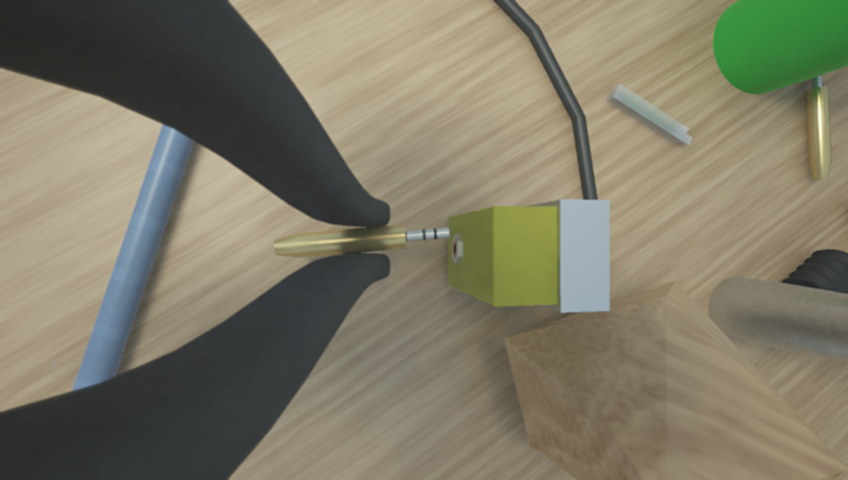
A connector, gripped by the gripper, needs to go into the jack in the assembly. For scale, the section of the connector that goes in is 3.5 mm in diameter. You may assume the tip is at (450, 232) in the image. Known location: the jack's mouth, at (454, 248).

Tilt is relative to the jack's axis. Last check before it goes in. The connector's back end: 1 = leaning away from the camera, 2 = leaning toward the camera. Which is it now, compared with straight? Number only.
1
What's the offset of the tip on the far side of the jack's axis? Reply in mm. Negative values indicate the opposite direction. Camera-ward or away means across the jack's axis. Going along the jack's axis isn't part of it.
-5.7
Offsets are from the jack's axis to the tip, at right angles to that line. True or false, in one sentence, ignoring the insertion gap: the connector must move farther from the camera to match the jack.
True, it must move farther from the camera.
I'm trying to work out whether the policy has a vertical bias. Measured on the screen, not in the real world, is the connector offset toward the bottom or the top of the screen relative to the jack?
Top
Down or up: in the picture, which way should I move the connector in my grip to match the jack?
down
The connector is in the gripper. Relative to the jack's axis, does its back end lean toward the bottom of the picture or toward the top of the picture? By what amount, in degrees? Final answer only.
5° down
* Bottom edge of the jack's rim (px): (454, 254)
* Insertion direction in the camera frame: [0.98, 0.00, 0.18]
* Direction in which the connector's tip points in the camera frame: [1.00, -0.08, 0.04]
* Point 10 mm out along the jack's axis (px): (424, 249)
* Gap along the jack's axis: 3.0 mm
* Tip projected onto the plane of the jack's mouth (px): (459, 232)
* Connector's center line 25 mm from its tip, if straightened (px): (369, 232)
